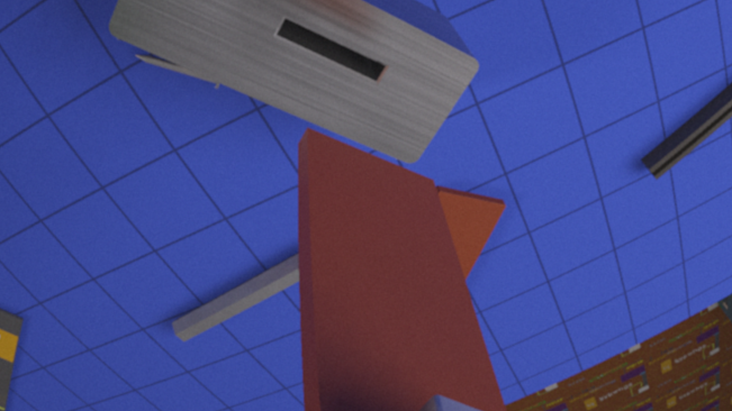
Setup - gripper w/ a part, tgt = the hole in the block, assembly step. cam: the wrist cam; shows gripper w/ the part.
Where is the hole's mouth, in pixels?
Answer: [332, 51]
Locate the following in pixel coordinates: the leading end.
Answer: [367, 162]
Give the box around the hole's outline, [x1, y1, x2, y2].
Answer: [276, 18, 386, 82]
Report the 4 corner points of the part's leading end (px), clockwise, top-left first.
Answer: [307, 126], [433, 179], [422, 193], [297, 143]
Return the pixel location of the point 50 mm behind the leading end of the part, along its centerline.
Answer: [401, 350]
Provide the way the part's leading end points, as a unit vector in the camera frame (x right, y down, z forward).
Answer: [-0.17, -0.52, 0.84]
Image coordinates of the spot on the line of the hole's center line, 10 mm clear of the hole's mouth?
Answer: [334, 65]
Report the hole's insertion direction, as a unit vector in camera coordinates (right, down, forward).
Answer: [-0.19, -0.48, 0.85]
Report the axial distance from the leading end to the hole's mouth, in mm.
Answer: 47 mm
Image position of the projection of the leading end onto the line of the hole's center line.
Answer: [345, 137]
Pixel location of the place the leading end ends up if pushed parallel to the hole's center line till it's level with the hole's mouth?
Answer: [349, 72]
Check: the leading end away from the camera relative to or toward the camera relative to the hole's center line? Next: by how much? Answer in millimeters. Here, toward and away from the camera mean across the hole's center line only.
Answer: Away, 7 mm
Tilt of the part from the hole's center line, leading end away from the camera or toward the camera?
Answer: Toward
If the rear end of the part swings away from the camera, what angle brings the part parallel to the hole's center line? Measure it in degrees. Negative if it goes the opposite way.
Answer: -2
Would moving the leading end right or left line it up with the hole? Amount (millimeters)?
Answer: Left, 4 mm
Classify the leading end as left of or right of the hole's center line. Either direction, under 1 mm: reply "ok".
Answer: Right
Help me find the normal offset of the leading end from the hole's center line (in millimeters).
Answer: 8 mm
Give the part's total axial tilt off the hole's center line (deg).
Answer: 2°
